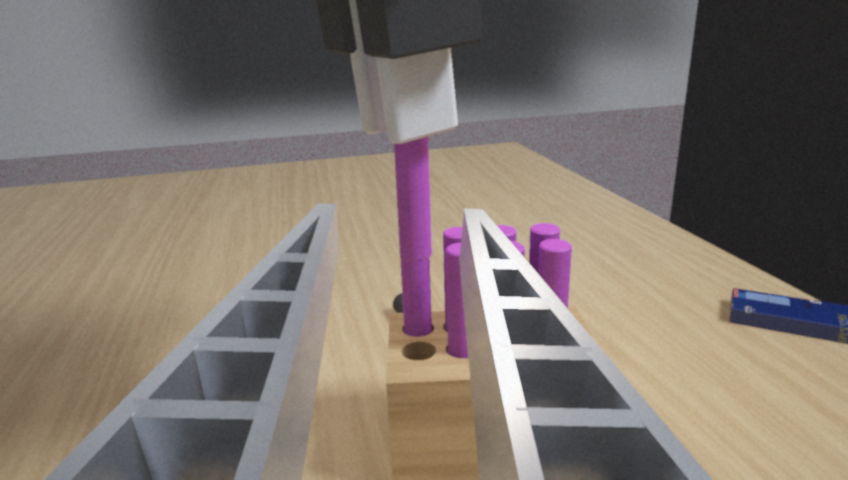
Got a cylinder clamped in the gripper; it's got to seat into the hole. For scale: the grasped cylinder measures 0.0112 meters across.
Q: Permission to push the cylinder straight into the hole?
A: Yes. It's lined up and straight, so slide it straight in.
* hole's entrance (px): (418, 350)
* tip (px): (415, 255)
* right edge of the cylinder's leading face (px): (430, 255)
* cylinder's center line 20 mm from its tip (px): (413, 200)
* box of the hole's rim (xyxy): [401, 341, 436, 360]
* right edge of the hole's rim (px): (436, 350)
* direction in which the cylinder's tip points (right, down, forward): [0.03, 0.93, 0.37]
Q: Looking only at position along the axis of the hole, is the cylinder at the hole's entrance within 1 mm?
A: no
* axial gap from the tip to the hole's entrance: 39 mm
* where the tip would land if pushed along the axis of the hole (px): (420, 351)
